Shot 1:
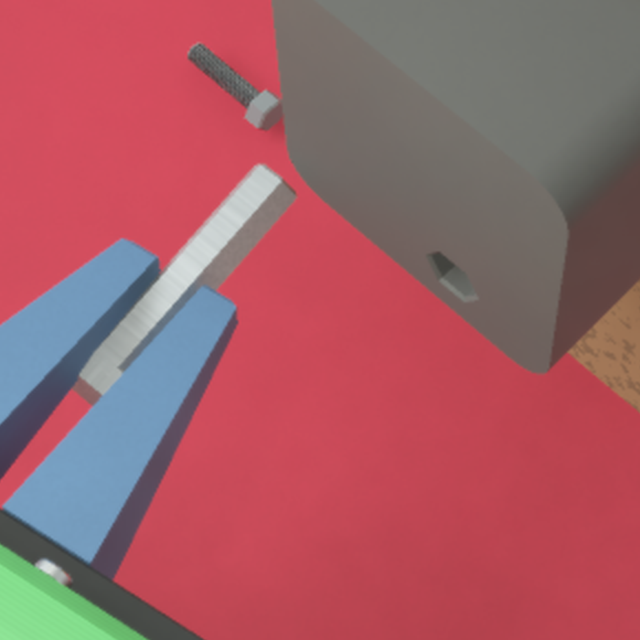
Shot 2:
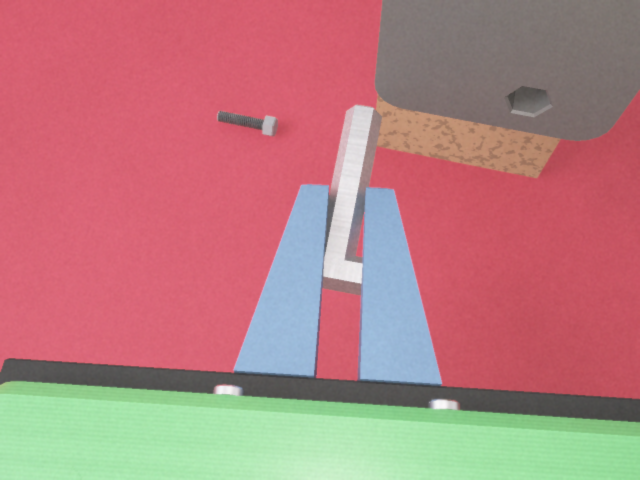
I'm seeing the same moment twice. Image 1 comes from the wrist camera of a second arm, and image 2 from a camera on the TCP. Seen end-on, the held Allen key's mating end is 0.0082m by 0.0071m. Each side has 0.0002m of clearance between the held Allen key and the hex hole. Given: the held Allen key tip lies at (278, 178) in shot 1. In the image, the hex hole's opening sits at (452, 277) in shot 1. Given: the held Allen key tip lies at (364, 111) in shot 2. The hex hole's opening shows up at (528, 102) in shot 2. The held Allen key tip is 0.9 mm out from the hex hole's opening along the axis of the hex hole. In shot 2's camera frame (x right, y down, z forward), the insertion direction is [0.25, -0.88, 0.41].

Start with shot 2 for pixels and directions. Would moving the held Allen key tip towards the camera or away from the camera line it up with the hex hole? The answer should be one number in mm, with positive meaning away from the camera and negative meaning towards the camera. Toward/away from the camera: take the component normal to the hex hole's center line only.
-10.8
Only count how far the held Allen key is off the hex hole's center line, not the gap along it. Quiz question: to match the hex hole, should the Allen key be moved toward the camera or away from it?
Toward it
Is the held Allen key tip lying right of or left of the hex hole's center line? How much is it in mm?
Left, 33.4 mm
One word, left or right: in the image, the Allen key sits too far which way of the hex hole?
left
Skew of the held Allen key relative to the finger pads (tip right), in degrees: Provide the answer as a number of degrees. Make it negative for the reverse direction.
8
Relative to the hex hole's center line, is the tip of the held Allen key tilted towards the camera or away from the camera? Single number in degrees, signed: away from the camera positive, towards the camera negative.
-13
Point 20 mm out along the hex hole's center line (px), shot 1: (347, 376)
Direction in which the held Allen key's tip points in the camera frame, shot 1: [0.63, -0.75, 0.21]
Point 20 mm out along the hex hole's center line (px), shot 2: (517, 185)
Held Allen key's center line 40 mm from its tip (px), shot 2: (330, 283)
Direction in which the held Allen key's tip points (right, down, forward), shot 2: [0.20, -0.96, 0.20]
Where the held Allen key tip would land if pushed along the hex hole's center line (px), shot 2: (365, 108)
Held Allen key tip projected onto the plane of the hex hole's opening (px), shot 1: (282, 174)
